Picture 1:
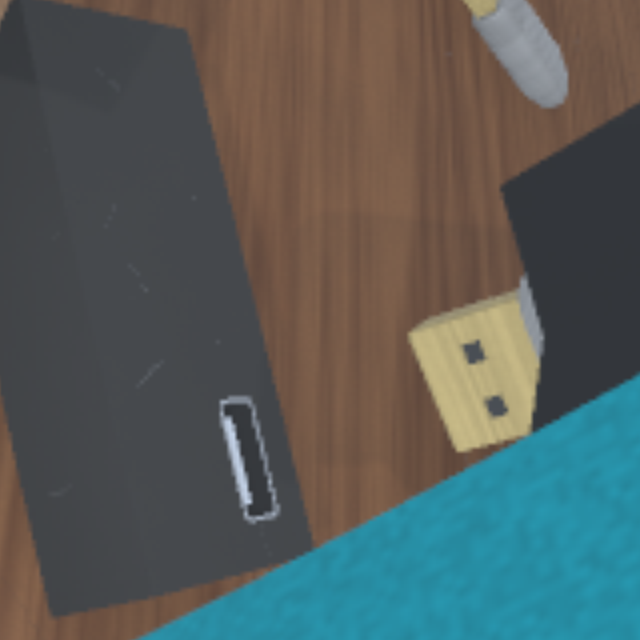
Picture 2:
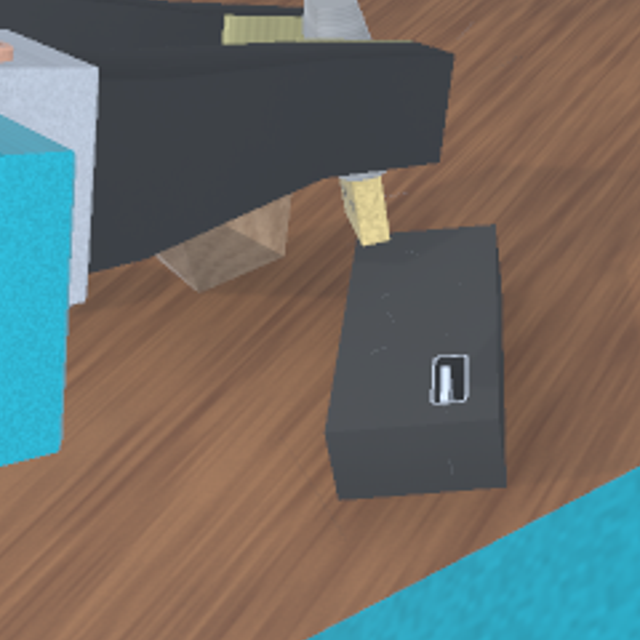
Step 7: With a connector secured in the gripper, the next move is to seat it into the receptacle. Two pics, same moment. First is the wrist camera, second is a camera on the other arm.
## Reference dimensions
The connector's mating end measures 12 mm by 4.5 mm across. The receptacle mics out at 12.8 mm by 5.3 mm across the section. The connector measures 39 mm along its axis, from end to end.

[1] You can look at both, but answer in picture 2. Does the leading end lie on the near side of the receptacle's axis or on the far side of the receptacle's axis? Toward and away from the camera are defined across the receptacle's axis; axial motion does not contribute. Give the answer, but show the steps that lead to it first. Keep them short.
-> Picture 2: leading end at (367, 226), receptacle at (449, 378)
Picture 1: leading end at (440, 386), receptacle at (248, 458)
Let g be the gap along the axis, d the offset away from picture 2's camera, and s the offset to the right in picture 2
s ≈ -9.6 mm
In picture 2 it looks 25.8 mm out along the axis: 0.81 g + 0.59 d + 0.02 s = 25.8
In picture 1 it looks -1.5 mm across the axis (down is positive): -1.0 d - 0.06 s = -1.5
Solving: g = 30.6 mm, d = 2.1 mm
Final answer: Far side
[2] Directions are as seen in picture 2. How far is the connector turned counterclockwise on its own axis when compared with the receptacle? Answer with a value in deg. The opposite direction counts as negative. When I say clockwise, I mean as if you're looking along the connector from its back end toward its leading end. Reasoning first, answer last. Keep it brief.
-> Across its leading end, its midline runs from (353, 229) to (381, 223)
Matched to the receptacle, that would run from (353, 227) to (381, 225)
So it's rolled about 18° counterclockwise
Final answer: +18
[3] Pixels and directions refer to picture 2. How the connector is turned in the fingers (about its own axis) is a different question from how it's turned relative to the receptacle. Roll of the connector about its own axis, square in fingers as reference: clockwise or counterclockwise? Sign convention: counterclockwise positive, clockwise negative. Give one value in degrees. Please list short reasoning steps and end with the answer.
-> Across its leading end, its midline runs from (353, 229) to (381, 223)
Square in the fingers, that would run from (356, 232) to (378, 220)
So it's rolled about 27° clockwise
Final answer: -27
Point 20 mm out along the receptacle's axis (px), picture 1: (400, 414)
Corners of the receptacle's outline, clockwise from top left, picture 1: (220, 403), (249, 400), (276, 512), (247, 518)
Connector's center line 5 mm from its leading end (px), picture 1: (487, 372)
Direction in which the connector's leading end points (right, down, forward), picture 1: [-0.76, 0.27, 0.59]
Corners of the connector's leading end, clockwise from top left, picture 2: (345, 213), (372, 206), (390, 240), (362, 247)
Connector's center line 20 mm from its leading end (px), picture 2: (349, 112)
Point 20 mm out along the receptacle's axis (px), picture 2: (436, 280)
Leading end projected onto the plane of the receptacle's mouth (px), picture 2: (392, 380)
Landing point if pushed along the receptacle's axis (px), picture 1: (190, 459)
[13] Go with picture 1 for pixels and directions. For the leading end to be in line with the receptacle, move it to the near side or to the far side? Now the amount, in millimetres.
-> 9.7 mm to the far side
